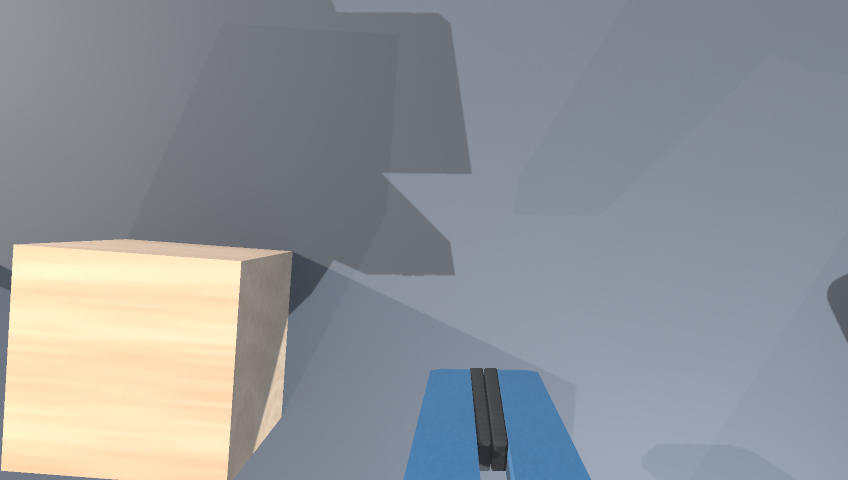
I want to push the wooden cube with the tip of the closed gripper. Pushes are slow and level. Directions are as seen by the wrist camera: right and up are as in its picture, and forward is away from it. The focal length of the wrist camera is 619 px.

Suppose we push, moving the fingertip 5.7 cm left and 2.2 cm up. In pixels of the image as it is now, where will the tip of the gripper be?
[176, 264]

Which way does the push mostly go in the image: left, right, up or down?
left

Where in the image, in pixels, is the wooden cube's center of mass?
[168, 344]

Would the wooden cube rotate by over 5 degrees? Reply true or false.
true
